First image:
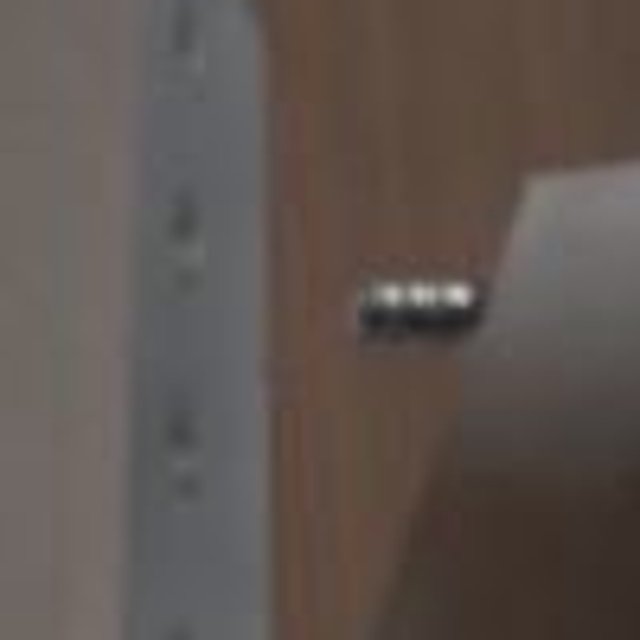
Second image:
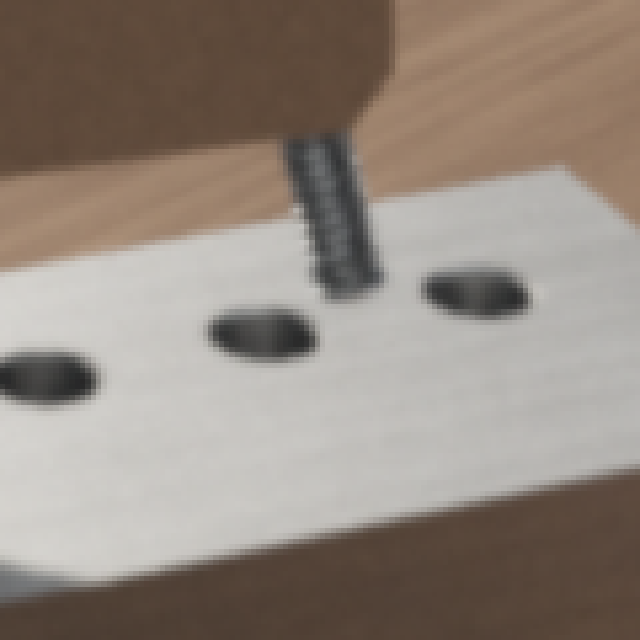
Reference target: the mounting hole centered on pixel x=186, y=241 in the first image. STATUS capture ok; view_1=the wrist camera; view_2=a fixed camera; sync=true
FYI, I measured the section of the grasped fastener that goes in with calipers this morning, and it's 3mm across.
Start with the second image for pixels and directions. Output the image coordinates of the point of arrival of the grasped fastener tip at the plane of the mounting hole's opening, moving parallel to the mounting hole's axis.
[342, 431]
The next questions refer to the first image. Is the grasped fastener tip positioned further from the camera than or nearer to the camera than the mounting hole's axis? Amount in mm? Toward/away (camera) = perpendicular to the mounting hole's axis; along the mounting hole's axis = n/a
further, 7.2 mm
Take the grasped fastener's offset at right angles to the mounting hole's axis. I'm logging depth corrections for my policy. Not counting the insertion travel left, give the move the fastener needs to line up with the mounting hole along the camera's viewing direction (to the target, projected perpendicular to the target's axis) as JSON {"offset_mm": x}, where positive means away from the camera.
{"offset_mm": -7.2}
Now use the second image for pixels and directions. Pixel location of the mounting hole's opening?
[266, 333]
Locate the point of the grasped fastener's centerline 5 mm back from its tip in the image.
[323, 173]
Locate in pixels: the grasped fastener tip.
[350, 287]
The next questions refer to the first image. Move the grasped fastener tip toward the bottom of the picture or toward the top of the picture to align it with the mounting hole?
up
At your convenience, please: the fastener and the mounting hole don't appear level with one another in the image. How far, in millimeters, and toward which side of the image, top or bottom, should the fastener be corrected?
Toward the top, 4.6 mm
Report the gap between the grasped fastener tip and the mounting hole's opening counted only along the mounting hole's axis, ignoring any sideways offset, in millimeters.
6.4 mm
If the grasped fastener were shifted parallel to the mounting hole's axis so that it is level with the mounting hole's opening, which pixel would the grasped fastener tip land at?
[232, 335]
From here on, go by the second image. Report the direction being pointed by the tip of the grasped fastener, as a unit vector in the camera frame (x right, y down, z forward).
[0.25, 0.88, 0.42]
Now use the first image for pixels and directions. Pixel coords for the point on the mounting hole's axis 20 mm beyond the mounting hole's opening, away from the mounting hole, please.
[609, 169]
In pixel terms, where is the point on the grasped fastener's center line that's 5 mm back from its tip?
[458, 313]
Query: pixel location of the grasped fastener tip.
[361, 314]
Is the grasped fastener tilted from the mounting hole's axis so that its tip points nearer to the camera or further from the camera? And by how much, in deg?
further, 12°
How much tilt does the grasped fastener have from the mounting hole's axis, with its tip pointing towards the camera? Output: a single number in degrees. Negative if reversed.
-12
